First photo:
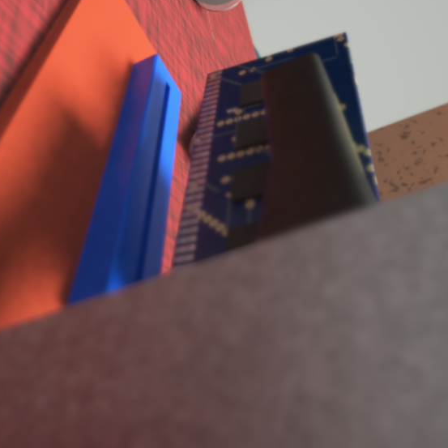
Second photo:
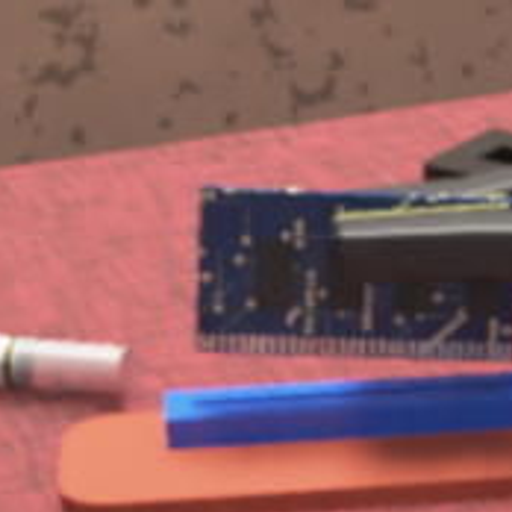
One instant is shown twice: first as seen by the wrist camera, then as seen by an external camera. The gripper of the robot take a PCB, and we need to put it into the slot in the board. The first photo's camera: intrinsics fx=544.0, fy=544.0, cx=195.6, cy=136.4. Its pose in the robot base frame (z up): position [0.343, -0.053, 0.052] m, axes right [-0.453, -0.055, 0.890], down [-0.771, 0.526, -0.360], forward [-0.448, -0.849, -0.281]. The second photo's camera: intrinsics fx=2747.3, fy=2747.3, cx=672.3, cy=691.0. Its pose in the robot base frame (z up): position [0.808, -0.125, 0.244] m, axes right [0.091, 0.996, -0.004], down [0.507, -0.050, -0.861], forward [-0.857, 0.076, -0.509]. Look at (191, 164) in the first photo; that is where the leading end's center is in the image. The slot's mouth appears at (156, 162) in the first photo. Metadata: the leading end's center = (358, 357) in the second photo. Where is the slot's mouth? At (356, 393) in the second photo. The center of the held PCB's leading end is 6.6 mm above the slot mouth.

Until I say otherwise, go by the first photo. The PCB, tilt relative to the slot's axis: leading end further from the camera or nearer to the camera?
further

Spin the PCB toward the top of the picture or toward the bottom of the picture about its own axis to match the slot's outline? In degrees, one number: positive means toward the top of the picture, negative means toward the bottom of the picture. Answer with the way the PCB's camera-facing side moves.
2.1

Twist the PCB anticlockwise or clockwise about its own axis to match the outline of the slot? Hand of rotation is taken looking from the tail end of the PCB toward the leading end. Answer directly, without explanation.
clockwise

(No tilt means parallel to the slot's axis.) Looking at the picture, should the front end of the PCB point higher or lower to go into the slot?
lower

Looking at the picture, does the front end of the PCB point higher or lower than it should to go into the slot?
higher

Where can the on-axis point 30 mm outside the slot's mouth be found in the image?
(295, 107)

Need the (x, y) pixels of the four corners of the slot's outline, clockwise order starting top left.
(166, 82), (170, 88), (140, 293), (133, 284)

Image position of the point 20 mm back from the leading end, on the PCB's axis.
(288, 141)

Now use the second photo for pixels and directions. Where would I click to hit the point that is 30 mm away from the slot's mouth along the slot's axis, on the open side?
(346, 254)

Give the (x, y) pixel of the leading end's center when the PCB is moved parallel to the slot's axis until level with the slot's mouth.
(360, 386)

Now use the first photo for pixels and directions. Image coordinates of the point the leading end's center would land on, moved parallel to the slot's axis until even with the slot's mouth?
(162, 175)
